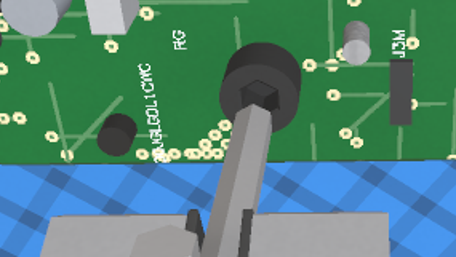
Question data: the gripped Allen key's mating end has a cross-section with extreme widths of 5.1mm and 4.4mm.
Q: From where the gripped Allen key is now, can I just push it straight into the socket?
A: Yes. It's lined up and straight, so slide it straight in.
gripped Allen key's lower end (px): [254, 119]
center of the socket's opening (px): [258, 100]
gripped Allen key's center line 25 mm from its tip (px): [229, 235]
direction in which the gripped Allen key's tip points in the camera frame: [-0.01, -0.54, 0.84]
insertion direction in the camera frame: [-0.01, -0.54, 0.84]
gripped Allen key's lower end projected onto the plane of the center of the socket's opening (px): [258, 99]
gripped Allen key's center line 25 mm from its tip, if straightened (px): [229, 235]
